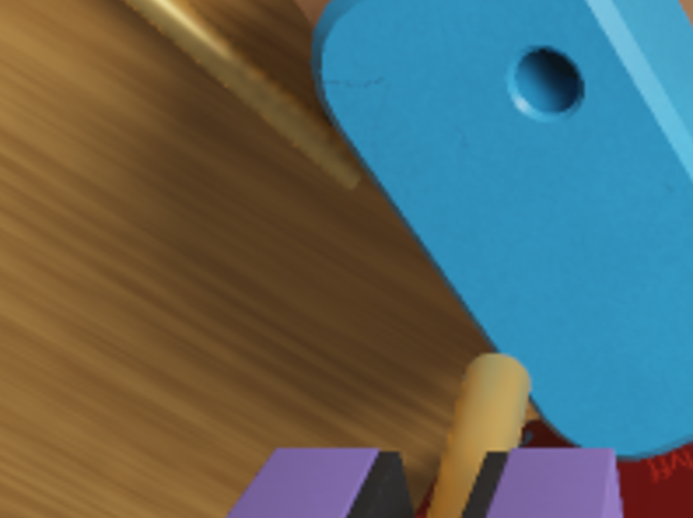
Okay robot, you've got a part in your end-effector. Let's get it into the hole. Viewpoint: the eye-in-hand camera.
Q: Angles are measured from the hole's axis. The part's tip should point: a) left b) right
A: b
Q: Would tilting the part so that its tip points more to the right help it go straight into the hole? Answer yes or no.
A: yes
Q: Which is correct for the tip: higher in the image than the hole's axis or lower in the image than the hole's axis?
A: Lower
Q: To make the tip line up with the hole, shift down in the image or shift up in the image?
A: Up
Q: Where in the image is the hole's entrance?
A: (545, 84)
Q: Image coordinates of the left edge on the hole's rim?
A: (513, 83)
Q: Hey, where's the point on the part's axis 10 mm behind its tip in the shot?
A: (483, 442)
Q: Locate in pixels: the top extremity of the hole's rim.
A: (541, 51)
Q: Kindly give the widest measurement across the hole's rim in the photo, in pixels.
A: 69 px
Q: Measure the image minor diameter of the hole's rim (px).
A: 59 px
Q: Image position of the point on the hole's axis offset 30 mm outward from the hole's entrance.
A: (457, 204)
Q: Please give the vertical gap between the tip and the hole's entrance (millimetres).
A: 27.3 mm
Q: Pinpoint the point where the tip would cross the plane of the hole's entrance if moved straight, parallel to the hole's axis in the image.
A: (567, 256)
